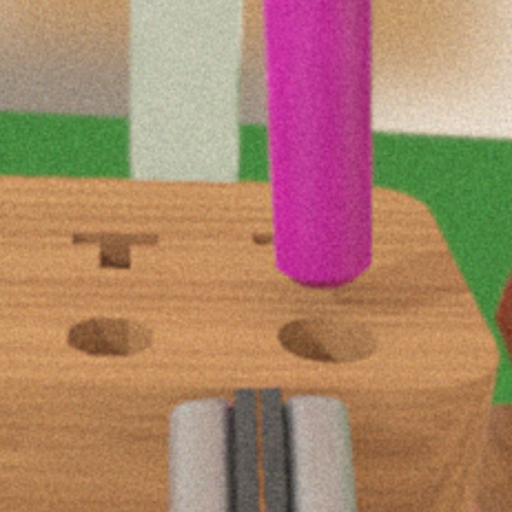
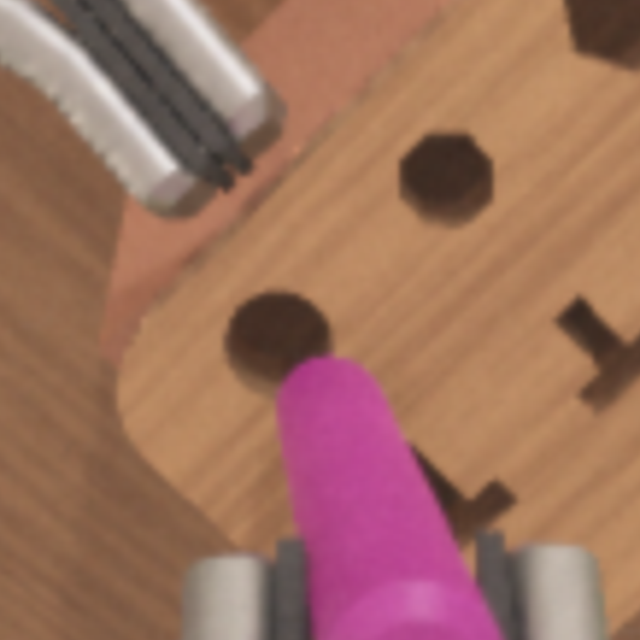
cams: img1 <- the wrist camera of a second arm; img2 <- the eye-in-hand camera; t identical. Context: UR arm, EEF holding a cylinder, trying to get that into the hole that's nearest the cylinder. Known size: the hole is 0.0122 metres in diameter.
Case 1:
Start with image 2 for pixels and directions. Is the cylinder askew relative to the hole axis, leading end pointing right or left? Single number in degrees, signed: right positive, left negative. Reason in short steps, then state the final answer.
Leading end at (329, 407)
50 mm back along its center line: (368, 526)
If it were straight, that would be at (316, 557)
The difference has a component of 52.0 px right
At about 12.0 px/mm, that's 52.0 / 12.0 = 4.3 mm
Its tail end leans asin(4.3 / 50) = 5° that way, so its leading end points left
Final answer: -5

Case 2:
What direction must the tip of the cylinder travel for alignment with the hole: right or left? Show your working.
Leading end at (329, 407), hole at (278, 345)
Gap along the axis ≈ 4.4 mm
Pushed straight in, it lands at (329, 397)
Its miss has a component of 49.9 px right
Scale that way ≈ 9.0 px/mm
Offset = 49.9 / 9.0 = 5.5 mm
Final answer: Left

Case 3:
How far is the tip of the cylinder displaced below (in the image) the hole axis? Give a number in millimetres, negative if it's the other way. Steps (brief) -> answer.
Leading end at (329, 407), hole at (278, 345)
Gap along the axis ≈ 4.4 mm
Pushed straight in, it lands at (329, 397)
Its miss has a component of 52.1 px down in the image
Scale that way ≈ 8.85 px/mm
Offset = 52.1 / 8.85 = 5.9 mm
Final answer: 5.9

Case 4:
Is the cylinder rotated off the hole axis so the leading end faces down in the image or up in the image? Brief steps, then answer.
Leading end at (329, 407)
50 mm back along its center line: (368, 526)
If it were straight, that would be at (316, 557)
The difference has a component of 29.9 px up in the image
At about 11.38 px/mm, that's 29.9 / 11.38 = 2.6 mm
Its tail end leans asin(2.6 / 50) = 3° that way, so its leading end points down in the image
Final answer: Down

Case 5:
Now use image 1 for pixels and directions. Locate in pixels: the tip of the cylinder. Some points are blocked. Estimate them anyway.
(324, 276)

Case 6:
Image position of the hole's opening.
(328, 338)

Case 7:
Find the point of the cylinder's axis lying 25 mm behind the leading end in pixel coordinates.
(318, 69)

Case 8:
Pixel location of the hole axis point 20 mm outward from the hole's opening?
(342, 177)

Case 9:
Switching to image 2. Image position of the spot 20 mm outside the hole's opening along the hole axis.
(269, 389)

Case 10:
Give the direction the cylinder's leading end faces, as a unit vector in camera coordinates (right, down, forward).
[-0.10, -0.32, 0.94]

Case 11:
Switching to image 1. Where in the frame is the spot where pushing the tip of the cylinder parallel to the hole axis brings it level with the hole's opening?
(321, 308)

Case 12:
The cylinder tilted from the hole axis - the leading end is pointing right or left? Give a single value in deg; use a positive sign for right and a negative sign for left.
6

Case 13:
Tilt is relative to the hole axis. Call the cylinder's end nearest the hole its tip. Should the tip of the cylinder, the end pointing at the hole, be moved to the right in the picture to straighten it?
No
